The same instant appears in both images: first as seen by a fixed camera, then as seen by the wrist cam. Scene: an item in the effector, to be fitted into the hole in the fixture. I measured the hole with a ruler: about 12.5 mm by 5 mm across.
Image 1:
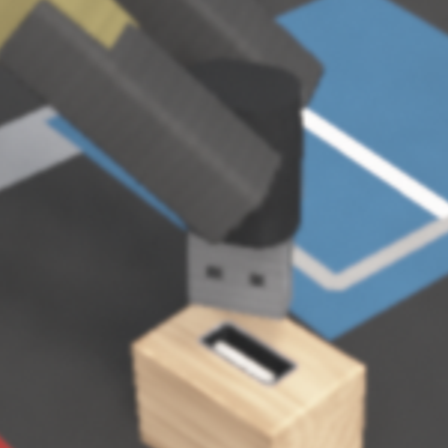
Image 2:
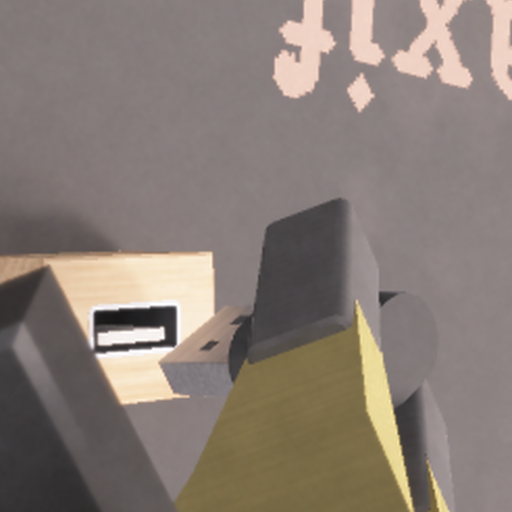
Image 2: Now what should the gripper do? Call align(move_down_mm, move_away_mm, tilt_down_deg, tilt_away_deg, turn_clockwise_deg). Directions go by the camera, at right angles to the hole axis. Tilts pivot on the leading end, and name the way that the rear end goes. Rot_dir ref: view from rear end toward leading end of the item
align(-1.9, -1.2, 2, 0, 29)
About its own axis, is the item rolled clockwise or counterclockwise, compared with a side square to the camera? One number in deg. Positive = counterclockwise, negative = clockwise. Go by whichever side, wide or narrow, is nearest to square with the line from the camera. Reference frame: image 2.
33.3
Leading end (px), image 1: (240, 303)
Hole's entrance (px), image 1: (248, 353)
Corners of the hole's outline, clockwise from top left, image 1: (199, 340), (227, 322), (297, 366), (269, 385)
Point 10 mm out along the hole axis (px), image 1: (246, 292)
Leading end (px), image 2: (199, 349)
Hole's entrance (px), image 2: (136, 328)
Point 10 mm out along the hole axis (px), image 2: (192, 332)
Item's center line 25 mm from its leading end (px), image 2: (359, 351)
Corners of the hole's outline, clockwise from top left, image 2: (92, 310), (177, 304), (178, 346), (93, 354)
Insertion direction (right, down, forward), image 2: [-0.73, -0.04, 0.69]
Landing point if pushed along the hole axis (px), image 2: (143, 345)
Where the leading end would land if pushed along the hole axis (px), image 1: (242, 364)
